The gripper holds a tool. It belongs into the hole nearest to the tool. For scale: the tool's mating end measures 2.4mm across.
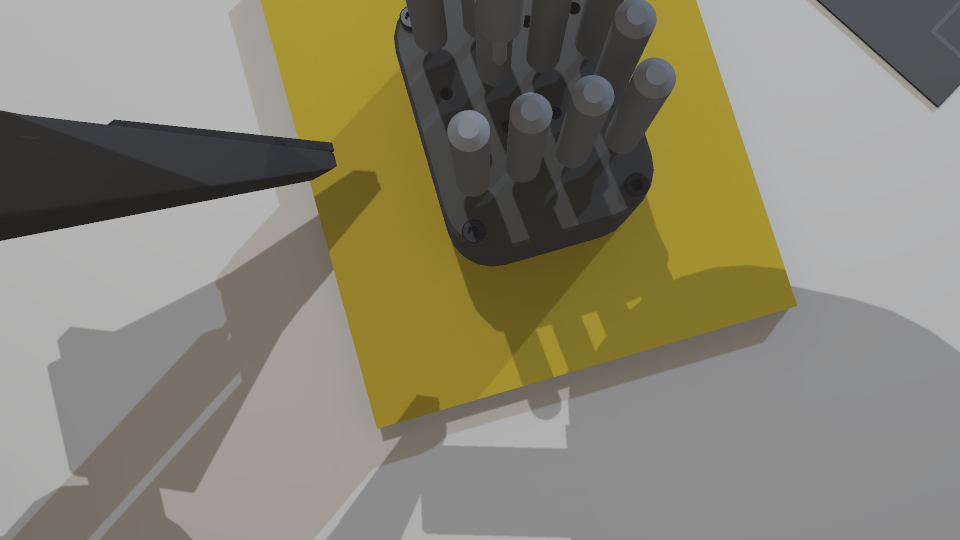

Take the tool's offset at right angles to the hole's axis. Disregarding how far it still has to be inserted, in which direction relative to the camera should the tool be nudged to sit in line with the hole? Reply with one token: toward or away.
away
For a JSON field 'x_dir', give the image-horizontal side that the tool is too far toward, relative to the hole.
left
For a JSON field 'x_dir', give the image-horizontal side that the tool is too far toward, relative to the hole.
left
